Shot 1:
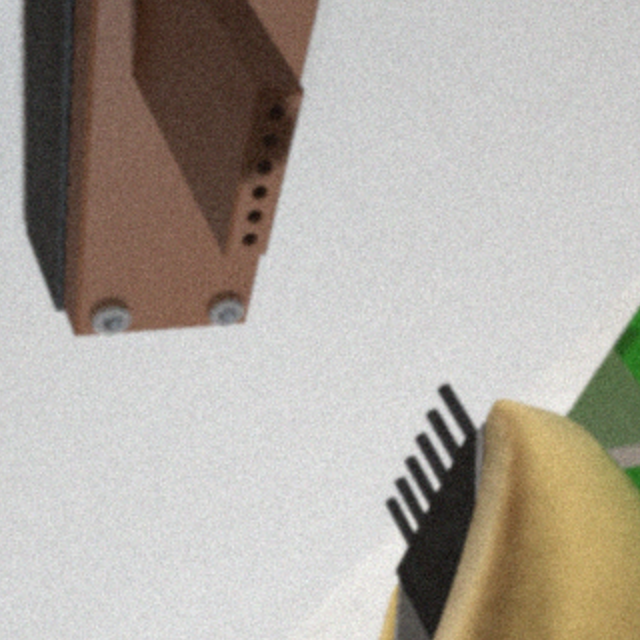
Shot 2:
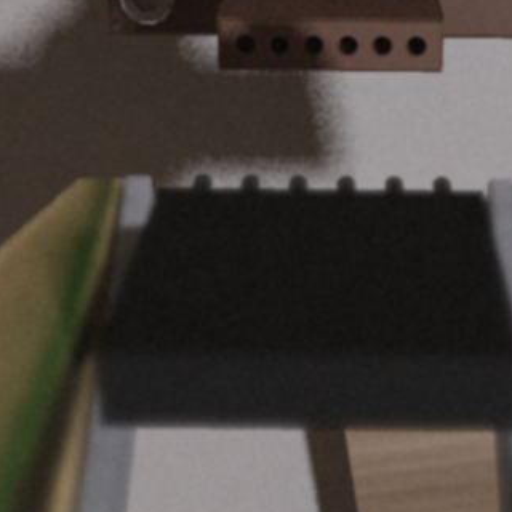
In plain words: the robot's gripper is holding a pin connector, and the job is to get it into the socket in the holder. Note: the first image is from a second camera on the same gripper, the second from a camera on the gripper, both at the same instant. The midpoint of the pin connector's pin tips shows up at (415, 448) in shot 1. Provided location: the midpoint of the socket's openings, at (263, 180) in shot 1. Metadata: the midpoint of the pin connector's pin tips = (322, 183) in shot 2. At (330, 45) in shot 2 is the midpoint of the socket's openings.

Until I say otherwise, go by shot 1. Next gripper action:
It's lined up and straight, so slide it straight in.
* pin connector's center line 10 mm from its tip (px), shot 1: (460, 527)
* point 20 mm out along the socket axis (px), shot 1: (328, 297)
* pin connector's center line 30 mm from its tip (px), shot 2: (311, 377)
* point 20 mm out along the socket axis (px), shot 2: (327, 101)
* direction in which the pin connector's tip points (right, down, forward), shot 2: [0.01, -0.36, 0.93]
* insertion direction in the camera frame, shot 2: [0.01, -0.36, 0.93]
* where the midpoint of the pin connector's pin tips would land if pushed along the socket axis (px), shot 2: (330, 44)
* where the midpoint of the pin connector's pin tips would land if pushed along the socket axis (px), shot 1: (264, 180)
